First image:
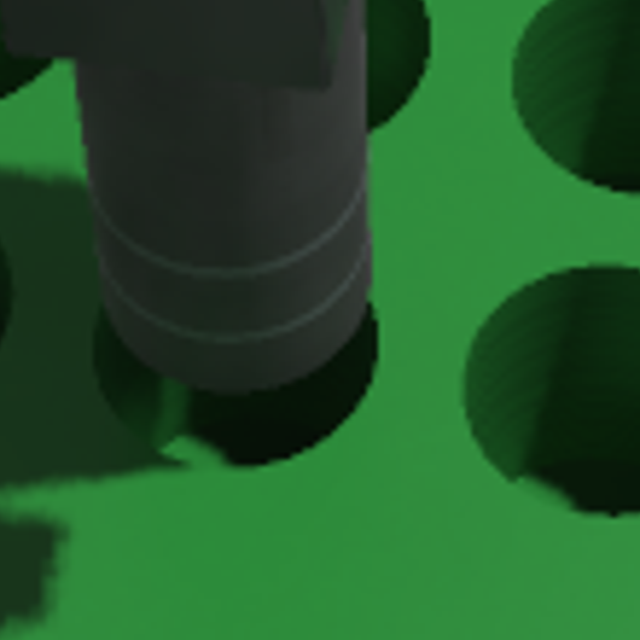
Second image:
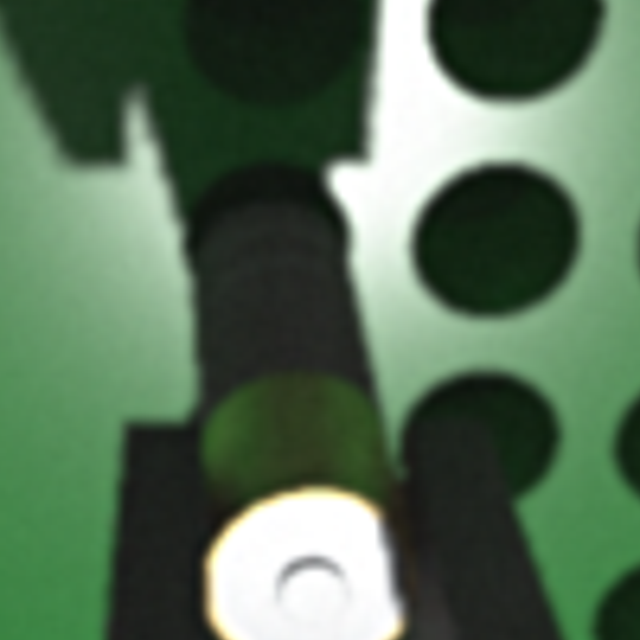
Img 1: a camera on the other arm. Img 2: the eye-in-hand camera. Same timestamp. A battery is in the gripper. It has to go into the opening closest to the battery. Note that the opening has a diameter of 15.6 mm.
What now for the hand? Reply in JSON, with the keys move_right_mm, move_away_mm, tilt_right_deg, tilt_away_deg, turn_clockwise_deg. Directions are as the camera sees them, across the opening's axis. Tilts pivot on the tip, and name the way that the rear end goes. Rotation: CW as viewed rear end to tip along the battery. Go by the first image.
{"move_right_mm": -0.3, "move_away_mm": 0.1, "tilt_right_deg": 0, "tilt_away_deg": 0, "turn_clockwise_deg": 0}
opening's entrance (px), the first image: x=235, y=342
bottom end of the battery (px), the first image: x=237, y=278
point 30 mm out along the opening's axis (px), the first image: x=209, y=26
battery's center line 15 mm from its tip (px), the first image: x=224, y=121
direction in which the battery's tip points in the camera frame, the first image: [0.02, 0.57, 0.82]
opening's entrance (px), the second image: x=267, y=243
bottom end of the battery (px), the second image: x=271, y=278
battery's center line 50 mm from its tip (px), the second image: x=312, y=586
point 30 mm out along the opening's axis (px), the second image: x=287, y=399
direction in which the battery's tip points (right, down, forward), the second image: [0.00, -0.53, 0.85]
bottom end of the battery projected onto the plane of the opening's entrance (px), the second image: x=267, y=247
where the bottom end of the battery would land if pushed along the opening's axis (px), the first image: x=242, y=343
